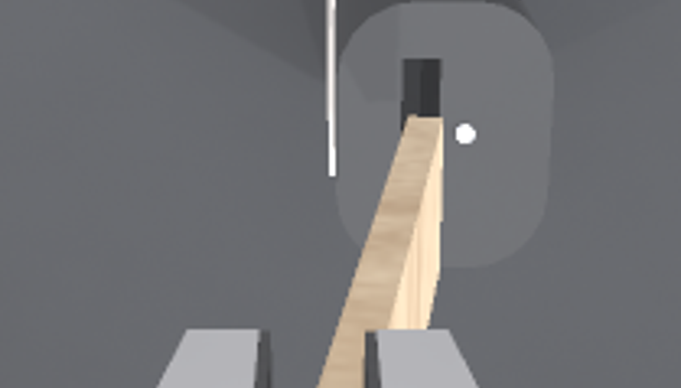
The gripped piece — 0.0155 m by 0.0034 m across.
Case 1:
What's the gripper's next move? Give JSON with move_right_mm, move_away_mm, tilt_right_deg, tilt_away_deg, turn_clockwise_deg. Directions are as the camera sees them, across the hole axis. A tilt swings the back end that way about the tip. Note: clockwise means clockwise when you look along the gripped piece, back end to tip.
{"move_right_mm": 0.8, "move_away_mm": 0.1, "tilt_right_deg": 8, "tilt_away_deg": 1, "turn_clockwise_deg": 0}
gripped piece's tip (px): x=424, y=194
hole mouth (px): x=420, y=133
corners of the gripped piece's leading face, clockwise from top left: x=408, y=115, x=444, y=117, x=439, y=270, x=405, y=268
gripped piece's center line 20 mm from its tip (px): x=405, y=266
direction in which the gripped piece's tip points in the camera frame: [0.14, -0.39, 0.91]
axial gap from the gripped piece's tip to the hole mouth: 21.4 mm
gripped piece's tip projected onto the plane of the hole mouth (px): x=412, y=133
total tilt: 8°
